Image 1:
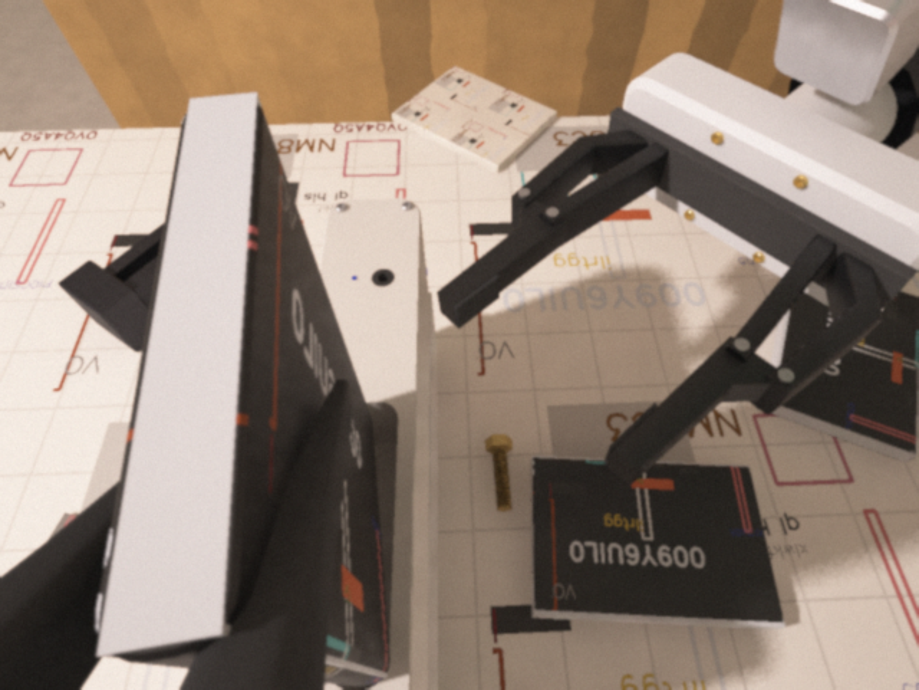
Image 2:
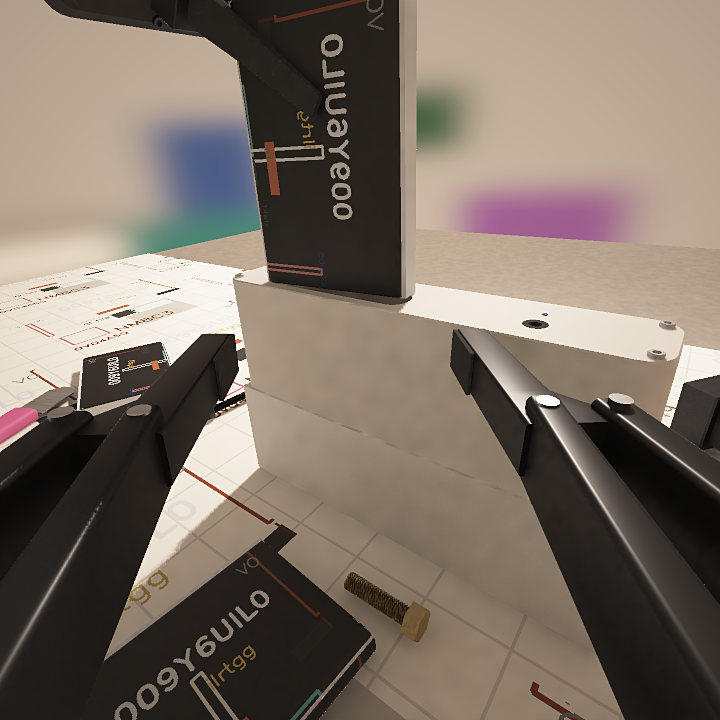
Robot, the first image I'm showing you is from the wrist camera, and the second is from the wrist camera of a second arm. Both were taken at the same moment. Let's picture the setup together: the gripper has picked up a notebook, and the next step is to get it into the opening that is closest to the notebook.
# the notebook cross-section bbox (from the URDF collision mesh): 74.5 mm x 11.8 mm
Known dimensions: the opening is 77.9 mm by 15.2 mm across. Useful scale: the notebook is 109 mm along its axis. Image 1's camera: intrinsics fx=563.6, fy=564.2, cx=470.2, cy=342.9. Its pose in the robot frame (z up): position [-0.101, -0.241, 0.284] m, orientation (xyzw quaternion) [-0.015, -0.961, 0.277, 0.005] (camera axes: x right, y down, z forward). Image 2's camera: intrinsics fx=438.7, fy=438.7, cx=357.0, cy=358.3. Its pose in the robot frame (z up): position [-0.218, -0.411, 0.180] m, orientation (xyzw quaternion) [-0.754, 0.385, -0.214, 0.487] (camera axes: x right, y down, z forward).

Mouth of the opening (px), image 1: (366, 527)
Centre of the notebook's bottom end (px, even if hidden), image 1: (359, 531)
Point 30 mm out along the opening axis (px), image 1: (347, 494)
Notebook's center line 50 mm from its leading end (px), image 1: (318, 469)
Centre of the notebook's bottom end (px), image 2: (336, 286)
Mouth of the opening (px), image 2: (335, 288)
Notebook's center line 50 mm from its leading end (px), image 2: (326, 167)
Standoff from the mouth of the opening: 0.2 mm
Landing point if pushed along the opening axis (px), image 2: (336, 286)
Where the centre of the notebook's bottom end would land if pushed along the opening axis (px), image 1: (359, 531)
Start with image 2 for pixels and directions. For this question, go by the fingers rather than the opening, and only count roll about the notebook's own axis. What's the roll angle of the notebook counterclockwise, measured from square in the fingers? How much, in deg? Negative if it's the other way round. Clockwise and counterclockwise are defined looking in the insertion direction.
9
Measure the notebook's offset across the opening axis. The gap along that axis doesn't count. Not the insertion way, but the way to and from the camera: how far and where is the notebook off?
2.2 mm too far from the camera
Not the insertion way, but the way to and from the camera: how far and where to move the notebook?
2.2 mm closer to the camera
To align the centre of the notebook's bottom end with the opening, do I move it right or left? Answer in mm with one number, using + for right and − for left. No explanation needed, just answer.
-0.5
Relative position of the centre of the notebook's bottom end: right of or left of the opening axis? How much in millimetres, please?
Right, 0.5 mm
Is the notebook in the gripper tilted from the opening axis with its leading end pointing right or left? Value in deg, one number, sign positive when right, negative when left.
0
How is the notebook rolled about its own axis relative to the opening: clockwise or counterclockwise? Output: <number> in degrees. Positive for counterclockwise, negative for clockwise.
7
